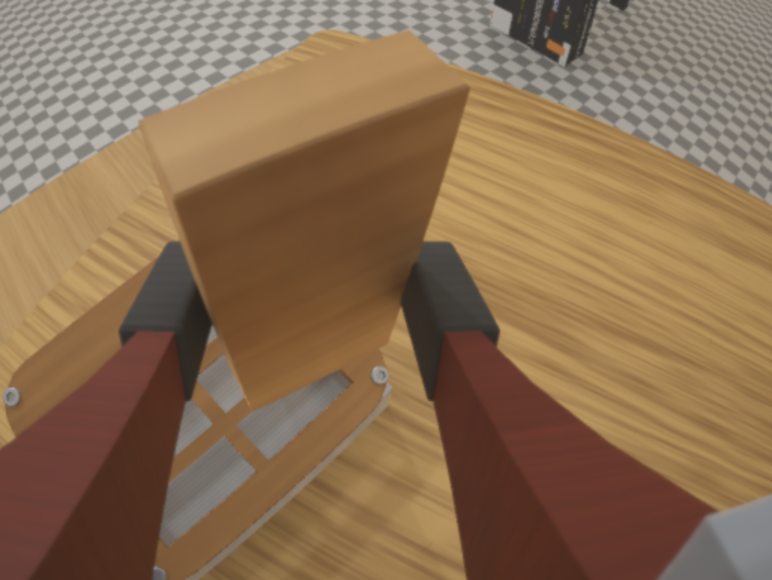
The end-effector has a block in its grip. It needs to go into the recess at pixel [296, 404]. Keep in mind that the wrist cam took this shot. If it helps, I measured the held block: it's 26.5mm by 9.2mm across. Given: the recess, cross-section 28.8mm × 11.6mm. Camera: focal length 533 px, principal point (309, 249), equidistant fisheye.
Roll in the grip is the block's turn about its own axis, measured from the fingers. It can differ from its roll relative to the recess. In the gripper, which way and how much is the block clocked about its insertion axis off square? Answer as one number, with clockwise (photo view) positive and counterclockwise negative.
-28°

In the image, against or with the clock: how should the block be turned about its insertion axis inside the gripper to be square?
with the clock

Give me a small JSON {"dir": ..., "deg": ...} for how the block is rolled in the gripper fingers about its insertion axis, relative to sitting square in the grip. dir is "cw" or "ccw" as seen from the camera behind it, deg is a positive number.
{"dir": "ccw", "deg": 28}

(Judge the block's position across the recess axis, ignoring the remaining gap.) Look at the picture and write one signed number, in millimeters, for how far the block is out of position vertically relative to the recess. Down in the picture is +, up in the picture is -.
-5.2 mm

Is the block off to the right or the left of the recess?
It's off to the left.

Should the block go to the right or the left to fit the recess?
It should go to the right.

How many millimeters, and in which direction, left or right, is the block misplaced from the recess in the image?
4.1 mm, left

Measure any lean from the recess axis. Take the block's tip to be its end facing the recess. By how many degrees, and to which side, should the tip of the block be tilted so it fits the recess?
10° to the left

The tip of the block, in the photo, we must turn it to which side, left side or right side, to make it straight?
left

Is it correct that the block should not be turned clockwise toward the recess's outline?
Yes

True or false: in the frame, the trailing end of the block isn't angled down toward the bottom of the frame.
True

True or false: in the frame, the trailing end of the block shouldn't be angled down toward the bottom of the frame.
False

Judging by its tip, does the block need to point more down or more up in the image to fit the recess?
up
